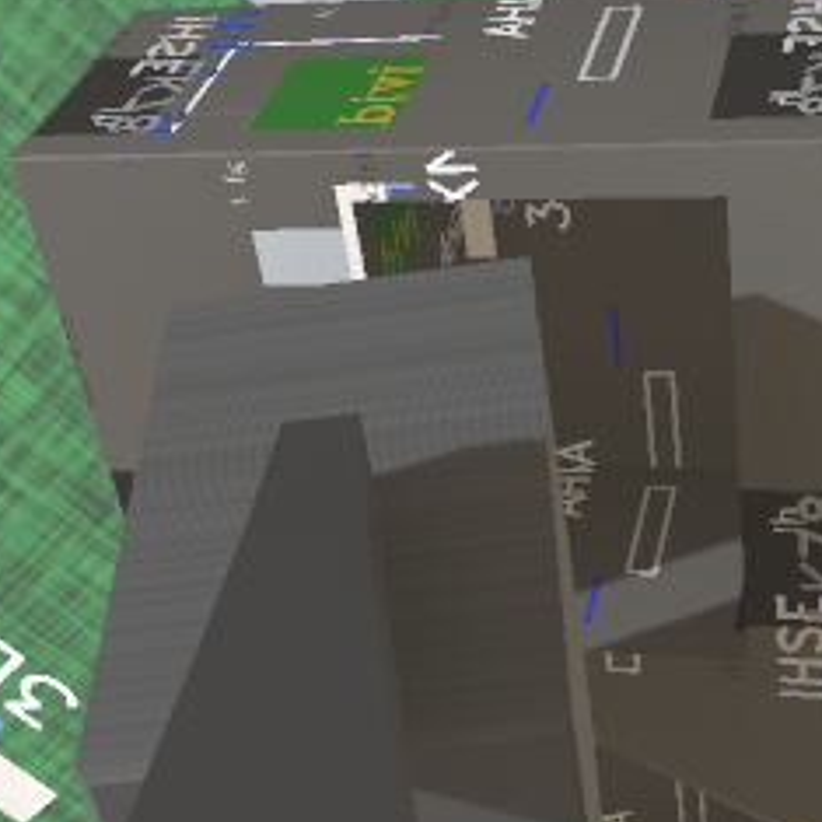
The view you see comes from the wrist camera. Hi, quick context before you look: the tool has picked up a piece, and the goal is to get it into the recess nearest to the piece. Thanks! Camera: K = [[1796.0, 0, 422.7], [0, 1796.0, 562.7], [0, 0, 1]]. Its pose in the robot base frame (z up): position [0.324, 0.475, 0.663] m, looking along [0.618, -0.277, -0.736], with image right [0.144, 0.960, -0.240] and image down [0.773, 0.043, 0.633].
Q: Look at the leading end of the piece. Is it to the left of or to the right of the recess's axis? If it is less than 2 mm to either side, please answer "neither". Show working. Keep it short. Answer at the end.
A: Leading end at (397, 511), recess at (562, 446)
Gap along the axis ≈ 15.5 mm
Pushed straight in, it lands at (432, 425)
Its miss has a component of 129.8 px to the left
Scale that way ≈ 9.04 px/mm
Offset = 129.8 / 9.04 = 14.4 mm
Answer: Left

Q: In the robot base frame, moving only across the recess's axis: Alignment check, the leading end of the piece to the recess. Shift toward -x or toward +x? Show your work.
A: Move to the right ≈ 14.4 mm, along [0.39, 0.92, 0.00]
Move away from the viewer ≈ -3.4 mm, along [0.92, -0.39, 0.00]
x: 14.4 × 0.39 + -3.4 × 0.92 = 2.5 mm
Answer: +x

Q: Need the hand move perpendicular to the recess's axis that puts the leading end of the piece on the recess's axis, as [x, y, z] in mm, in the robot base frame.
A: [2.4, 14.6, 0.0]

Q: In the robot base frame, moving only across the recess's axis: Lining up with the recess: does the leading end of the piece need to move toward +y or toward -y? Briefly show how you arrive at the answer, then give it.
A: Move to the right ≈ 14.4 mm, along [0.39, 0.92, 0.00]
Move away from the viewer ≈ -3.4 mm, along [0.92, -0.39, 0.00]
y: 14.4 × 0.92 + -3.4 × -0.39 = 14.6 mm
Answer: +y

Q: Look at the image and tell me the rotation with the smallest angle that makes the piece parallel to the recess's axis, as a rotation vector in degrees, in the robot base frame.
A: [14, -1, 0]

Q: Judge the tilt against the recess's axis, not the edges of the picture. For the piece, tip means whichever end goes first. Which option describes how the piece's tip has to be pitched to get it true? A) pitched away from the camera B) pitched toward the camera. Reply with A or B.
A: B

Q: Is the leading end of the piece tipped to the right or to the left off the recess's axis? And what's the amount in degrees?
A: Left, 13 deg

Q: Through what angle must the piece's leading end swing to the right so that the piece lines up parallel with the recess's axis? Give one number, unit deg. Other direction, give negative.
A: 13

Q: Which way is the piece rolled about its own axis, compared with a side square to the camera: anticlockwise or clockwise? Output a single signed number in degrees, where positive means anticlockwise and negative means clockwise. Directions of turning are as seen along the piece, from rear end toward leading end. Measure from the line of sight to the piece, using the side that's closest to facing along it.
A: 10
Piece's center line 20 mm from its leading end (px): (395, 637)
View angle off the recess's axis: 38 deg
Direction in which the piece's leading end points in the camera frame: [0.00, -0.63, 0.77]
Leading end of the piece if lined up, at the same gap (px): (535, 534)
